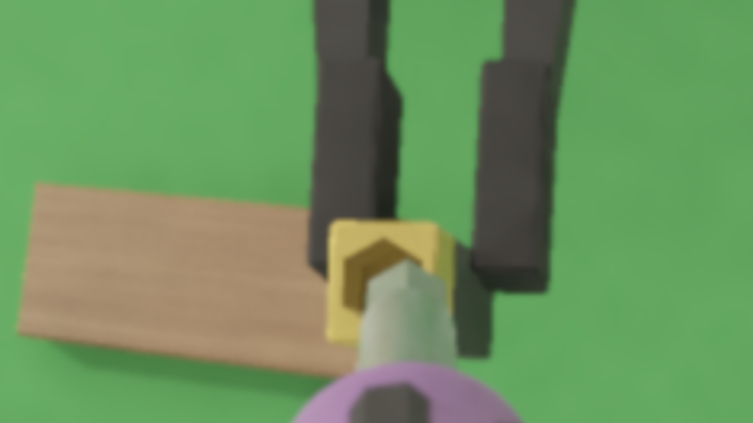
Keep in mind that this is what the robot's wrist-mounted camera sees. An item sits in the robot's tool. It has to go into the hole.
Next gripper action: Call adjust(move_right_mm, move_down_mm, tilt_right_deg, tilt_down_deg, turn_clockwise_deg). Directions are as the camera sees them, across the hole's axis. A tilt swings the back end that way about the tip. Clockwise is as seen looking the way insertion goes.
adjust(-3.4, -2.1, -9, -18, 1)
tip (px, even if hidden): [407, 301]
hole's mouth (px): [382, 283]
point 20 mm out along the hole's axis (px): [337, 266]
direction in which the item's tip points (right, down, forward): [0.00, -0.34, 0.94]

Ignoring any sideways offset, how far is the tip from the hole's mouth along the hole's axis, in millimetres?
Unclear when looking along the axis: about 0 to 10 mm. A side view would help.
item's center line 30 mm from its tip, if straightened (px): [337, 276]
